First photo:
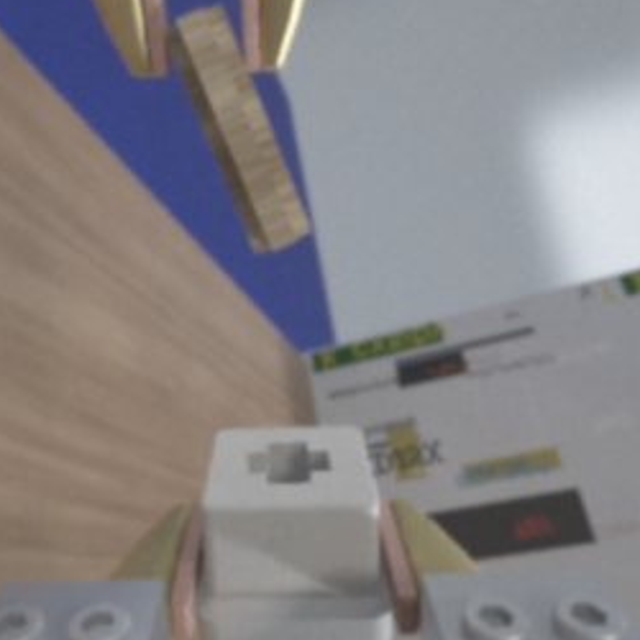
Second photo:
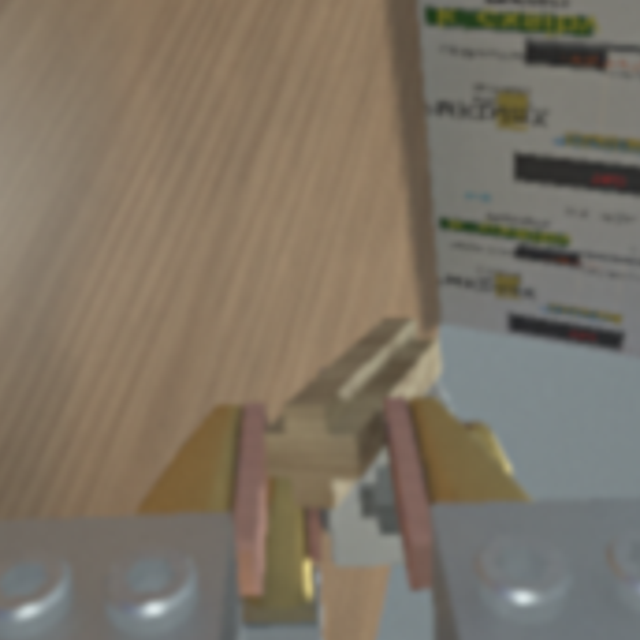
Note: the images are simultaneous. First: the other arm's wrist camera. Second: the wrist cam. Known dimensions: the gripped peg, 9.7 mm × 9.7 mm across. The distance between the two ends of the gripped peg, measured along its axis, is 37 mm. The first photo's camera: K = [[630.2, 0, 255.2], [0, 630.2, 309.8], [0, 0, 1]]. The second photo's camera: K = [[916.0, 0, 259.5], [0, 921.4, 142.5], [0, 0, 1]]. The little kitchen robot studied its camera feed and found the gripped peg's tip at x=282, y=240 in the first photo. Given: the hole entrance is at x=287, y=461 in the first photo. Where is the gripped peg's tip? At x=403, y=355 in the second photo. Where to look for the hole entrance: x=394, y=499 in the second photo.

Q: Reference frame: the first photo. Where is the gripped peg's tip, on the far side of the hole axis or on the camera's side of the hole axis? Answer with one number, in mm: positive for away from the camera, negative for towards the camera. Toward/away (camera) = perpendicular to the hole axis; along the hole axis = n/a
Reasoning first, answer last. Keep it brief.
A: The first photo: tip at x=282, y=240, hole at x=287, y=461
The second photo: tip at x=403, y=355, hole at x=394, y=499
Let g be the gap along the axis, d the offset away from the first photo's camera, and s the offset to the right in the first photo
s ≈ 0.4 mm
In the first photo it looks 35.7 mm out along the axis: 0.88 g + 0.48 d = 35.7
In the second photo it looks -16.9 mm out along the axis: 0.37 g - 0.91 d + 0.16 s = -16.9
Solving: g = 24.9 mm, d = 28.8 mm
So: 28.8

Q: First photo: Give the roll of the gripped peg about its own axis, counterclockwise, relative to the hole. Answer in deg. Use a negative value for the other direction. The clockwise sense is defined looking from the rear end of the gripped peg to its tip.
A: 3

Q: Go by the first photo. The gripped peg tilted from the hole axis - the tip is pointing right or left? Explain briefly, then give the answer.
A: Tip at x=282, y=240
30 mm back along its center line: x=209, y=62
If it were straight, that would be at x=275, y=46
The difference has a component of 66.7 px left
At about 6.49 px/mm, that's 66.7 / 6.49 = 10.3 mm
Its rear end leans asin(10.3 / 30) = 20° that way, so its tip points right
So: right

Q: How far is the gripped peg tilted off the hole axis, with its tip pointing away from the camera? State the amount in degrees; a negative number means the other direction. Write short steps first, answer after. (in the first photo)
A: If it were straight, the gripped peg would be seen about 81° from end-on
It's seen about 80° from end-on
Its rear end leans 81 - 80 = 1° towards the camera, so its tip points away from the camera
So: 1
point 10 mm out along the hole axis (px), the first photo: x=285, y=391
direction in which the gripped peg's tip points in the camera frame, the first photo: [0.39, 0.89, 0.25]
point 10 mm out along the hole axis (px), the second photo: x=400, y=526
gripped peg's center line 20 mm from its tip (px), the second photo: x=359, y=402
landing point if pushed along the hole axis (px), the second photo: x=387, y=318
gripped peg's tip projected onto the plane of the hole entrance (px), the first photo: x=287, y=381
